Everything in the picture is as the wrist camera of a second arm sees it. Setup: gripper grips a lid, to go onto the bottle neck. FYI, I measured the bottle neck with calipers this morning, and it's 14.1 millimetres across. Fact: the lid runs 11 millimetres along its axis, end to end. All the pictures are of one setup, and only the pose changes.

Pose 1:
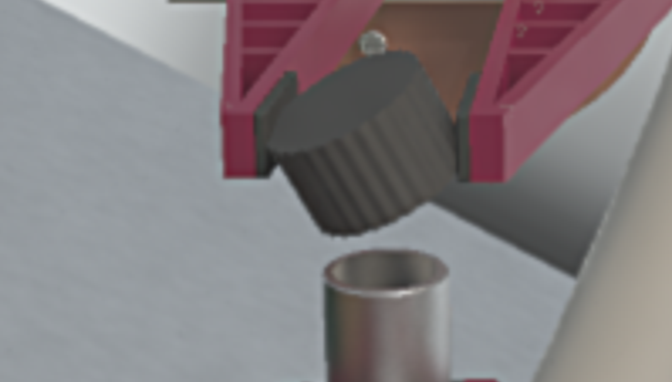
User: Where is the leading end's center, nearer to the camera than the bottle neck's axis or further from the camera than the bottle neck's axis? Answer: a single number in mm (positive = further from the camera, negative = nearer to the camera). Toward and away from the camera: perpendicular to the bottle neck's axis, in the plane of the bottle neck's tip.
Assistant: 2
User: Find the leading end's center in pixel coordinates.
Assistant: (390, 183)
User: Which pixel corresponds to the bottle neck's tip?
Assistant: (385, 269)

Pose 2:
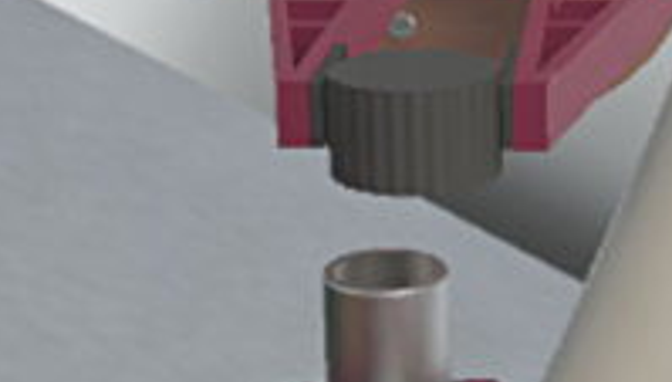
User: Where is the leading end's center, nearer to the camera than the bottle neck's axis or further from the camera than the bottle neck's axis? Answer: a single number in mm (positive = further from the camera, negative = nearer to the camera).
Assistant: 0
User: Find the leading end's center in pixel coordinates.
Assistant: (415, 170)
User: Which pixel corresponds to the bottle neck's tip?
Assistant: (385, 269)

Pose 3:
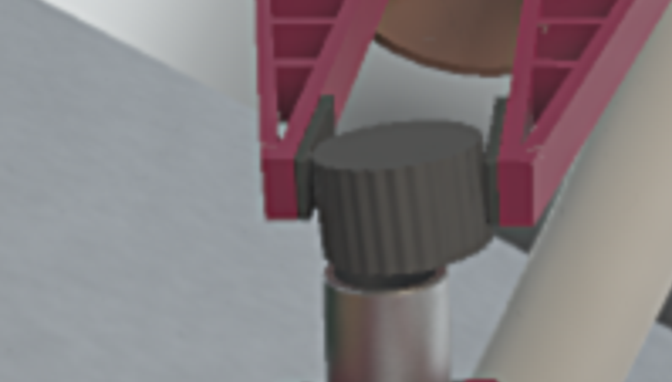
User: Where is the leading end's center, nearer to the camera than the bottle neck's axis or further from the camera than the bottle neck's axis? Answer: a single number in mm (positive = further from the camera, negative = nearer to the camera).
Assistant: -1
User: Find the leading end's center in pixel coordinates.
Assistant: (408, 243)
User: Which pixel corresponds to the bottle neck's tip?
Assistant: (385, 269)

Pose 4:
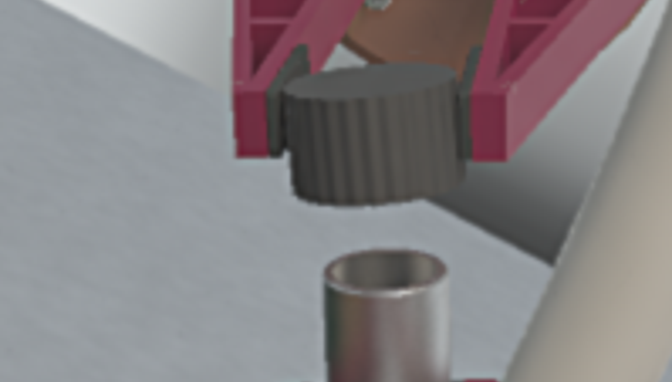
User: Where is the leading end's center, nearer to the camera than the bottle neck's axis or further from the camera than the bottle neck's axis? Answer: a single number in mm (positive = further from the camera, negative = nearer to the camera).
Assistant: -2
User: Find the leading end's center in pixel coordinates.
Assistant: (378, 183)
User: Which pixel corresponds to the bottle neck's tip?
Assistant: (385, 269)

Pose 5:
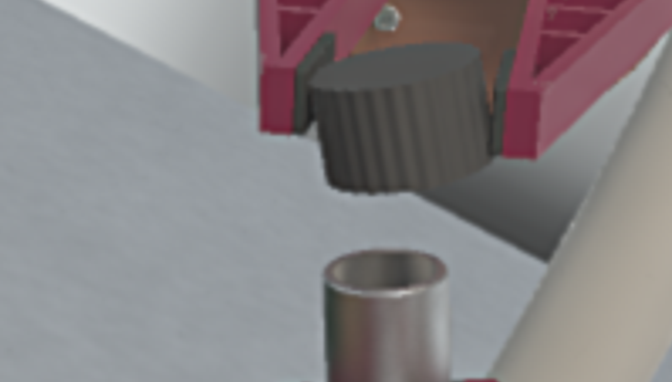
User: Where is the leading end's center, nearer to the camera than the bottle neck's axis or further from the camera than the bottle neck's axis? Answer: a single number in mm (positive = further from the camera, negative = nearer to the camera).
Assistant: 0
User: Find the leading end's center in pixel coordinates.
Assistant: (410, 165)
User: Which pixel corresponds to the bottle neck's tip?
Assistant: (385, 269)

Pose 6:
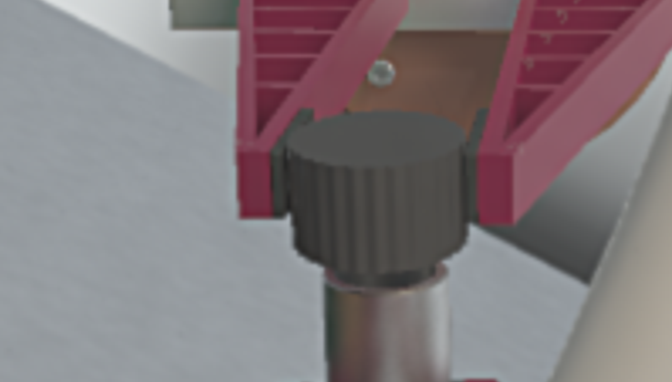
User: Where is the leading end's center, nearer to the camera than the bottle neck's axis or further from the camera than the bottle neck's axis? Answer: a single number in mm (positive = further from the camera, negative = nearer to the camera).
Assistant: -5
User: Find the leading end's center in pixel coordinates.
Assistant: (380, 238)
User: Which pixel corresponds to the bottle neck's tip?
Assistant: (385, 269)

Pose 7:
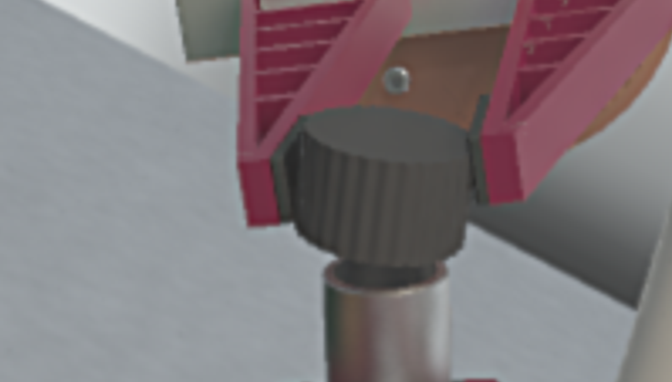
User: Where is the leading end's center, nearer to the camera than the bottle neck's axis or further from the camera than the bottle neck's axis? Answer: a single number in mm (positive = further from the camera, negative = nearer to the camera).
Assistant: -1
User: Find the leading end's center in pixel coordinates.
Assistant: (378, 231)
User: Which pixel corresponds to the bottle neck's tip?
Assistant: (385, 269)

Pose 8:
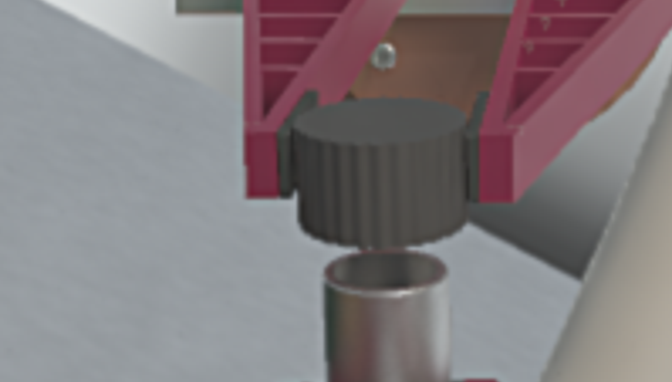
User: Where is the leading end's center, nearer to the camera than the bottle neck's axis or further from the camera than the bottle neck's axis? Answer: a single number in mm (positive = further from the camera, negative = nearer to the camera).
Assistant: 0
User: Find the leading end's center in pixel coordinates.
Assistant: (383, 219)
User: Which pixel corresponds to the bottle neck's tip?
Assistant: (385, 269)
